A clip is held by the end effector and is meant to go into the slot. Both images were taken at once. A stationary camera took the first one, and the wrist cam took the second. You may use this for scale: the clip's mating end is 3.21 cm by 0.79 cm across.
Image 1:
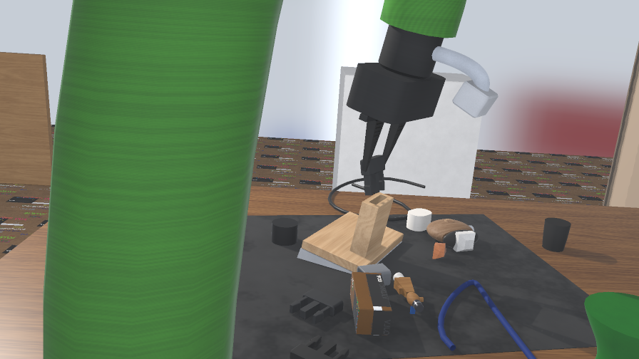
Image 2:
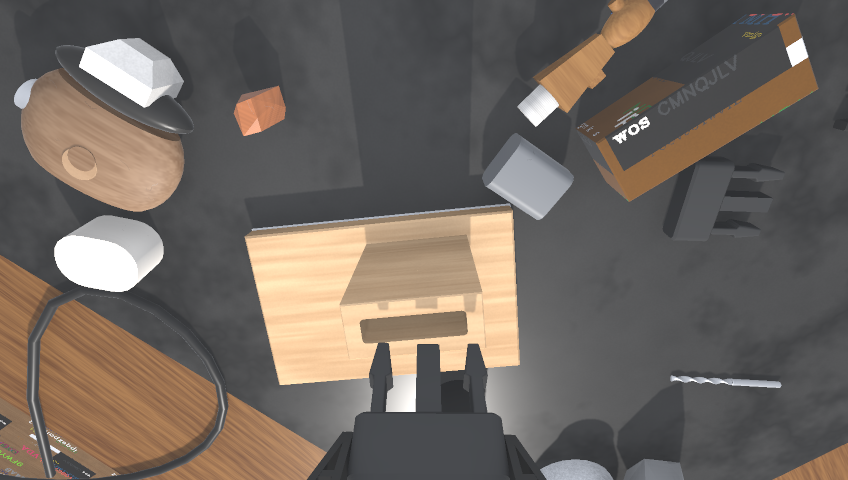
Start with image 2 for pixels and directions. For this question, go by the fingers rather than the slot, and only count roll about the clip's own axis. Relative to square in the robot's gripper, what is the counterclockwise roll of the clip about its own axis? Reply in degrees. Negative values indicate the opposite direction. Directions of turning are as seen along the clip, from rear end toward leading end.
0
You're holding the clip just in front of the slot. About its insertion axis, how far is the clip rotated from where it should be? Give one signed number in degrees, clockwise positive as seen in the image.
+6°
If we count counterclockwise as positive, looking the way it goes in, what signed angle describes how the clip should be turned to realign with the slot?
6°
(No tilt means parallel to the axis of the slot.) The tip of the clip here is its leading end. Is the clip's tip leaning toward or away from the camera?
It's leaning toward the camera.
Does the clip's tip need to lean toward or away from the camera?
It needs to lean away from the camera.
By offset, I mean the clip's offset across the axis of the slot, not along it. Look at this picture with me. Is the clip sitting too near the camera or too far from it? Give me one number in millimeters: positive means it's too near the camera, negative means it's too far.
-3.6 mm
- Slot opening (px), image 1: [378, 199]
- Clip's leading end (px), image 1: [375, 192]
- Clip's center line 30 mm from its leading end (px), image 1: [372, 164]
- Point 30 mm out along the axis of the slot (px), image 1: [385, 173]
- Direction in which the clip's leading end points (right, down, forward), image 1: [0.09, 0.98, 0.17]
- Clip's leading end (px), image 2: [428, 351]
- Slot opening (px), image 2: [413, 327]
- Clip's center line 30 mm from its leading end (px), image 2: [428, 455]
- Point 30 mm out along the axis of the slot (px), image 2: [409, 389]
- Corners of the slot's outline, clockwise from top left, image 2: [359, 319], [466, 310], [468, 335], [363, 344]
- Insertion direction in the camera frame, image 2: [0.01, -0.30, 0.95]
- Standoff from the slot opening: 7.6 mm
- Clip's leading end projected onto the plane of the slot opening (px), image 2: [428, 338]
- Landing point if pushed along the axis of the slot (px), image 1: [373, 199]
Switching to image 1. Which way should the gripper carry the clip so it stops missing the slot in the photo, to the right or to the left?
It should carry it to the right.
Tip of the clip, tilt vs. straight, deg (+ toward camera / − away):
8°
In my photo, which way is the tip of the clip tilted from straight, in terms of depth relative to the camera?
Toward the camera
